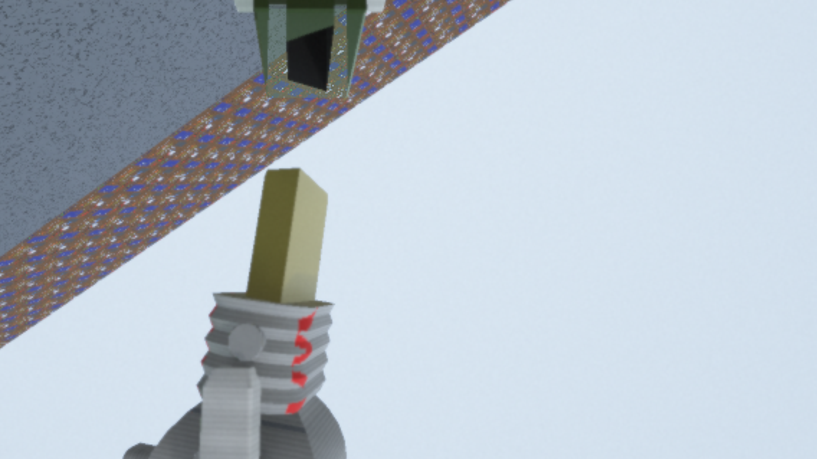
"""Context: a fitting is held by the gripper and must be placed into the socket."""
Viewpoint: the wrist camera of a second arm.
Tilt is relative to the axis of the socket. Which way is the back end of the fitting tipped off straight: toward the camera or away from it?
The back end is tipped away from the camera.
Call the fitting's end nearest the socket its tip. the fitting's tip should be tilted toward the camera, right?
no
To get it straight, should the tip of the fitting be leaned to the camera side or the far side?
Lean it 3.2° to the far side.
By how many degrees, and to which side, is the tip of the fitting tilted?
7.7° to the right
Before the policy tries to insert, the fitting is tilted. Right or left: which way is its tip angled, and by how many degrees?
Right, 7.7 degrees
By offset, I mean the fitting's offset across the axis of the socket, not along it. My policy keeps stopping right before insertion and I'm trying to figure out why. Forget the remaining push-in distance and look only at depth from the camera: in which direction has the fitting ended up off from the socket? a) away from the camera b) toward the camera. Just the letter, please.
a
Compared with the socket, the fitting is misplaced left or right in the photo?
Left
